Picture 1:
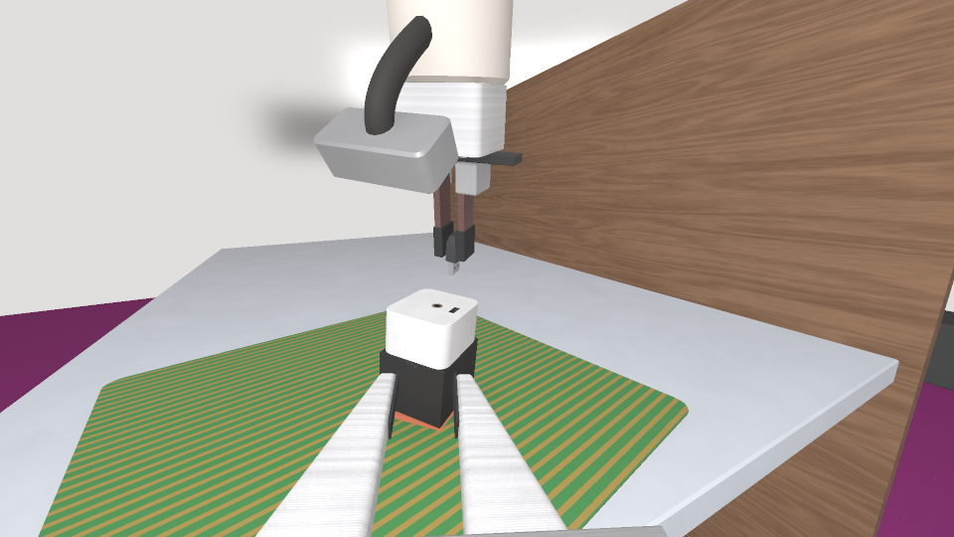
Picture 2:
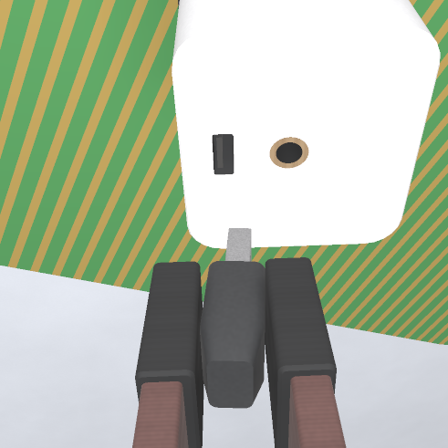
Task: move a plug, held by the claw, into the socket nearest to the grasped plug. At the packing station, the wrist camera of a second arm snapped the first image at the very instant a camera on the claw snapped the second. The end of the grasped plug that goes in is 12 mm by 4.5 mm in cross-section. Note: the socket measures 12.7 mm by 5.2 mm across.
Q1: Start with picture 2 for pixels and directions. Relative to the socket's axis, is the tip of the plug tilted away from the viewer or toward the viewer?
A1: away
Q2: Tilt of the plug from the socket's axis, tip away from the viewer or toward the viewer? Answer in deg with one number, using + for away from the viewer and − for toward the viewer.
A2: 11
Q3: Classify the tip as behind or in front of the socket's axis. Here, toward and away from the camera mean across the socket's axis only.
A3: in front
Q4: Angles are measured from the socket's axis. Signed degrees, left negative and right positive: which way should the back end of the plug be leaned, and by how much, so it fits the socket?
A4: +4°
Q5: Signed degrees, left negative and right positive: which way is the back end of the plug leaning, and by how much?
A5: -4°
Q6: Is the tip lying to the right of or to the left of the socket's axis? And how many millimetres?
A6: right, 3.0 mm
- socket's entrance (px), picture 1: (454, 310)
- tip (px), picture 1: (453, 272)
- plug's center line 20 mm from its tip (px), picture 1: (455, 249)
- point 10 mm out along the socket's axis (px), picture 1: (455, 299)
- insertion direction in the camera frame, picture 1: [-0.09, 0.96, 0.27]
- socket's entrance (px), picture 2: (223, 154)
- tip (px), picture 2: (240, 252)
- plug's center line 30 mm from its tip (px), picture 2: (231, 368)
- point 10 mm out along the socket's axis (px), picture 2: (223, 181)
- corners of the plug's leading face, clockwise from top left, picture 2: (228, 227), (251, 227), (251, 275), (229, 275)
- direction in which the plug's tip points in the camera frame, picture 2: [0.04, -0.48, 0.88]
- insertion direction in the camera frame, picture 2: [-0.04, -0.64, 0.77]
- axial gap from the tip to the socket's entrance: 33.3 mm
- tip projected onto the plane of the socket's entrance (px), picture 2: (235, 151)
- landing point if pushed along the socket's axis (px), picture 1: (450, 309)
